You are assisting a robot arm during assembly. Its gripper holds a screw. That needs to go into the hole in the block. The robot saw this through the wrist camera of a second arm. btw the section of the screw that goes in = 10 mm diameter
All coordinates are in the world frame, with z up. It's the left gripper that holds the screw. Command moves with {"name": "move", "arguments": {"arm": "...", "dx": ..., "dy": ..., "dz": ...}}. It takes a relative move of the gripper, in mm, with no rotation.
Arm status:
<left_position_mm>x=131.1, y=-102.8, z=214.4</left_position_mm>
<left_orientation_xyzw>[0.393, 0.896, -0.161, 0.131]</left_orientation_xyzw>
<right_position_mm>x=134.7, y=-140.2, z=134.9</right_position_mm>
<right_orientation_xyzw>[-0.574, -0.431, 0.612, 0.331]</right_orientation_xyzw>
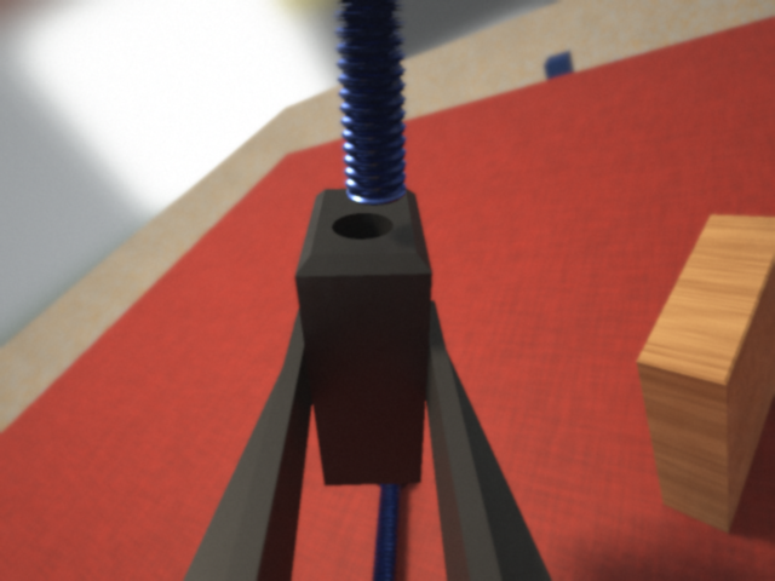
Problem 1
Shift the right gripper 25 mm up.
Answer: {"name": "move", "arguments": {"arm": "right", "dx": 0.0, "dy": 0.0, "dz": 25.0}}
